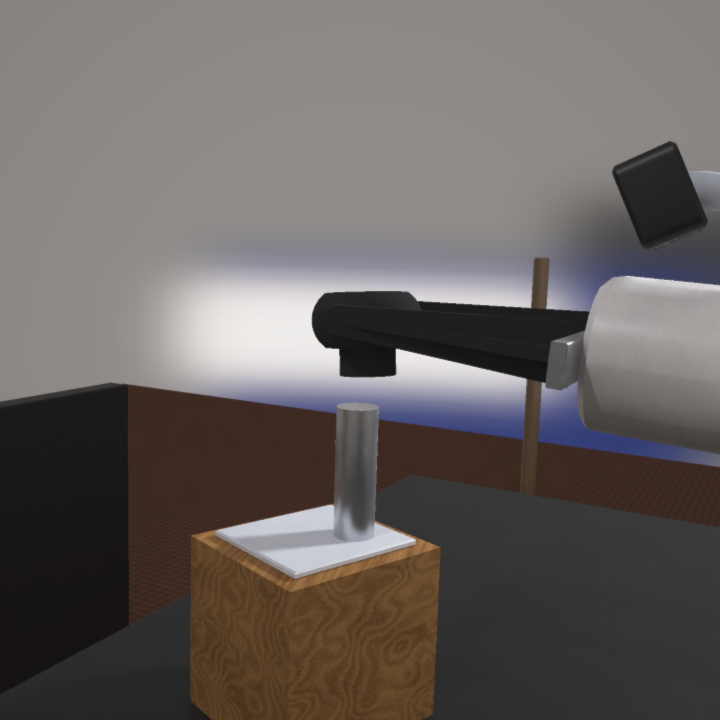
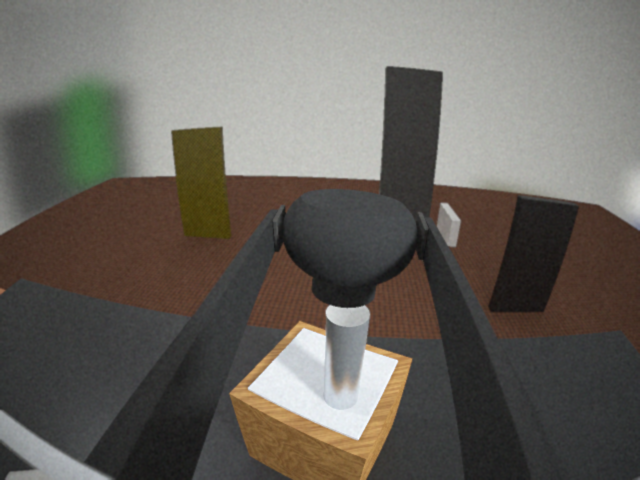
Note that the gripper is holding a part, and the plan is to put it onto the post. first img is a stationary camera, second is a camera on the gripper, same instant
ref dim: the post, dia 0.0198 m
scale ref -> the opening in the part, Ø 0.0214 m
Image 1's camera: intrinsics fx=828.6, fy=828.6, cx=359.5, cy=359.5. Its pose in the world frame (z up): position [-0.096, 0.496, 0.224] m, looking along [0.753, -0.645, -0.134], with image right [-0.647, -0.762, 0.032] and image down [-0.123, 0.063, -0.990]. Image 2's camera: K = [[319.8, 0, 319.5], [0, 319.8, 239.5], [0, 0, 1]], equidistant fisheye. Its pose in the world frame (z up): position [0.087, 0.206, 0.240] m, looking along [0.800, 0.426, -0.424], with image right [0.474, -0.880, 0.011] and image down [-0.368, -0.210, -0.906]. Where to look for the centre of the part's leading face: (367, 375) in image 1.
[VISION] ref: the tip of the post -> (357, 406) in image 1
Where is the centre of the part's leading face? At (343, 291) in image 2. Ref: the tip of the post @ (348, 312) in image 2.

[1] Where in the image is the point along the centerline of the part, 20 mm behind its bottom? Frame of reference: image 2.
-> (348, 245)

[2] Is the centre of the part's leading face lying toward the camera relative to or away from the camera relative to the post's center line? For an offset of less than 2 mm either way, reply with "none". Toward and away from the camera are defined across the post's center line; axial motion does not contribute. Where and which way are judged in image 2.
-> Toward

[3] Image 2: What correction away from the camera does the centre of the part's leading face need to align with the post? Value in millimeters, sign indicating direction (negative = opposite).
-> 6

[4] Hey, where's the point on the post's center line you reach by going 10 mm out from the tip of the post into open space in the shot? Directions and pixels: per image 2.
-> (349, 294)

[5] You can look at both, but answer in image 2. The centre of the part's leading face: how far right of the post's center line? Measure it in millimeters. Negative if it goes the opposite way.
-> -3

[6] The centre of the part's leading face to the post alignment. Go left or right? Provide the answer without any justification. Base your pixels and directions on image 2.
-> Right

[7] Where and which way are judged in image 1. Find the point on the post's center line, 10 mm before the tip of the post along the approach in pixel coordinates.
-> (358, 385)

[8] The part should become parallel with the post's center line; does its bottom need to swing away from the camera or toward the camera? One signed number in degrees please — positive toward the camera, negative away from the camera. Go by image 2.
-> -5

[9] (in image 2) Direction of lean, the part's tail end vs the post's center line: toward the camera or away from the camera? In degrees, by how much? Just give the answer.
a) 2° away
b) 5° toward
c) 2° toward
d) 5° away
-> d

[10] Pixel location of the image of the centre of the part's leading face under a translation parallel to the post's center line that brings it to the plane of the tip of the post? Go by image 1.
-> (366, 408)

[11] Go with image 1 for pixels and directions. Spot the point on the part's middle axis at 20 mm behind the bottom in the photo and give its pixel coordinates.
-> (367, 331)

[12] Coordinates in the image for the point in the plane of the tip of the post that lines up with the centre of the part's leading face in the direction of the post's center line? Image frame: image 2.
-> (341, 320)

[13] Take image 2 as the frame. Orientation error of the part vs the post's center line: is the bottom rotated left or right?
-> Left

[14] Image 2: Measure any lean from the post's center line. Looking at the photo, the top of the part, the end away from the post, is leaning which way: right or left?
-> right

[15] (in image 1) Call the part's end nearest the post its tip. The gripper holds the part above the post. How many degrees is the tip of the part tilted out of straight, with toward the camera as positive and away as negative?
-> +5°

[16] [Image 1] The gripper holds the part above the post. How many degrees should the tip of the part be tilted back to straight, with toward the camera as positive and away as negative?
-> -5°
